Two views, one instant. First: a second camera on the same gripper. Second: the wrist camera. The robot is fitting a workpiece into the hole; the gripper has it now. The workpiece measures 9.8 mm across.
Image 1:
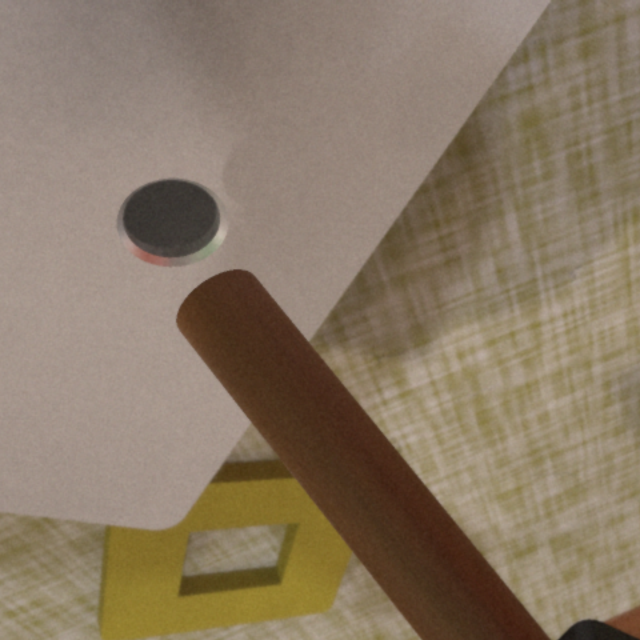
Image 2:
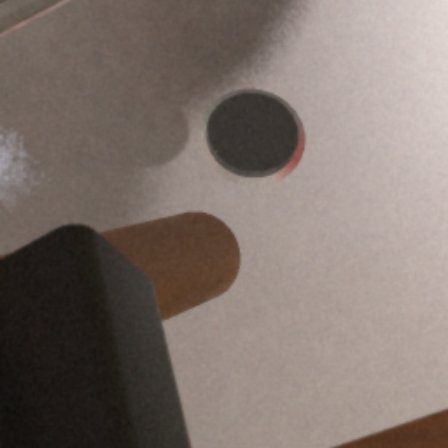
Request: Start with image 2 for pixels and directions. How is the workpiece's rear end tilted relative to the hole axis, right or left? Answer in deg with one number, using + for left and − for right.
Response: +15
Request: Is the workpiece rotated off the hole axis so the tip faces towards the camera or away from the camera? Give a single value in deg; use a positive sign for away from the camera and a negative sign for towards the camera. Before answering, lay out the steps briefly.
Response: Tip at (196, 256)
10 mm back along its center line: (167, 265)
If it were straight, that would be at (186, 300)
The difference has a component of 25.2 px towards the camera
At about 8.52 px/mm, that's 25.2 / 8.52 = 3.0 mm
Its rear end leans asin(3.0 / 10) = 17° that way, so its tip points away from the camera
So: +17
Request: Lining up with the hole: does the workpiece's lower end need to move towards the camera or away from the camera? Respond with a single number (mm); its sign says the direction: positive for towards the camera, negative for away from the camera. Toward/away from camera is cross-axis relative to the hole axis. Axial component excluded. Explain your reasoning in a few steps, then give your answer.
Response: Image 2: tip at (196, 256), hole at (251, 138)
Image 1: tip at (218, 304), hole at (173, 224)
Let g be the gap along the axis, d the offset away from image 2's camera, and s the offset to the right in image 2
s ≈ -3.2 mm
In image 2 it looks 13.9 mm out along the axis: 0.38 g + 0.92 d + 0.02 s = 13.9
In image 1 it looks 8.7 mm out along the axis: 0.61 g - 0.77 d + 0.16 s = 8.7
Solving: g = 22.5 mm, d = 5.9 mm
So: +5.9
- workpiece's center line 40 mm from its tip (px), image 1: (448, 592)
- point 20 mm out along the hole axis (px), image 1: (208, 335)
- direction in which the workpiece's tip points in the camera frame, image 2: [0.45, 0.03, 0.89]
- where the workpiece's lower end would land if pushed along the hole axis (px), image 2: (216, 174)
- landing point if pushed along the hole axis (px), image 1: (176, 177)
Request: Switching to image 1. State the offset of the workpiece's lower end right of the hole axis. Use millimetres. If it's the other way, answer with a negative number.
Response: +2.0
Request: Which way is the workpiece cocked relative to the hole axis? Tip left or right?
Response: left
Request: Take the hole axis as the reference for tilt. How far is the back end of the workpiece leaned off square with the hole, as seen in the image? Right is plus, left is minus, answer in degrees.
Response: 18°
